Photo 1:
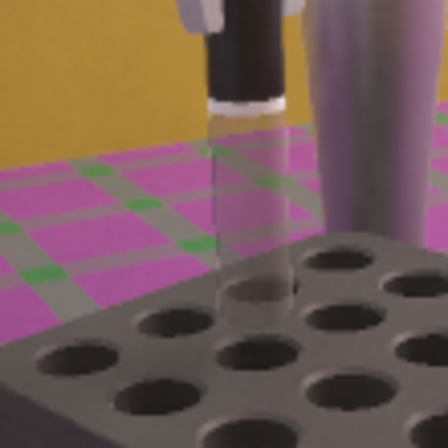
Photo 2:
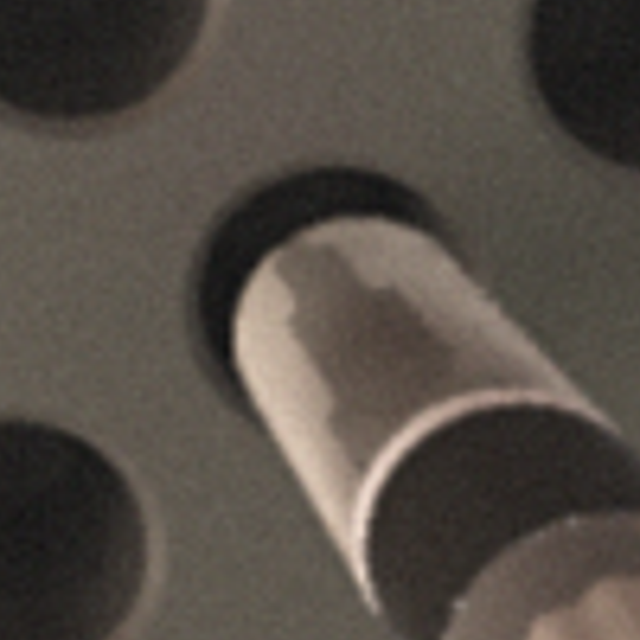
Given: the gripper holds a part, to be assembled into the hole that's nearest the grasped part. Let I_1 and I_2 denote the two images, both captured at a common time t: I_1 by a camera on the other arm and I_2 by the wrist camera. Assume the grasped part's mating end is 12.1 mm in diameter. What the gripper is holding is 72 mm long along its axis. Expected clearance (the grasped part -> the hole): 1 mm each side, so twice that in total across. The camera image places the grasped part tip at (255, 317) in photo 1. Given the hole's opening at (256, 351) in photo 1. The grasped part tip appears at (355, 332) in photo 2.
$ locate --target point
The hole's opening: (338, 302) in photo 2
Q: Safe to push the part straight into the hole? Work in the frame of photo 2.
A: Yes. It's lined up and straight, so slide it straight in.
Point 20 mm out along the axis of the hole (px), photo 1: (250, 238)
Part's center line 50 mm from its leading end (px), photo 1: (242, 11)
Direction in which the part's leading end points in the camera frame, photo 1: [0.03, 0.92, 0.39]
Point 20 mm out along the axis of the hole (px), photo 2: (414, 398)
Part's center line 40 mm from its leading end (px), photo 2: (533, 569)
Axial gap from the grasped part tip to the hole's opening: 6 mm
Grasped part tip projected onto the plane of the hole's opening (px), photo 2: (334, 305)
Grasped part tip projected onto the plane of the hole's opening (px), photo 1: (257, 350)
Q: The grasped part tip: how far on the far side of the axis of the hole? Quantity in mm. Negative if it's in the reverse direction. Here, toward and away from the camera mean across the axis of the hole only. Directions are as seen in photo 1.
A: 0
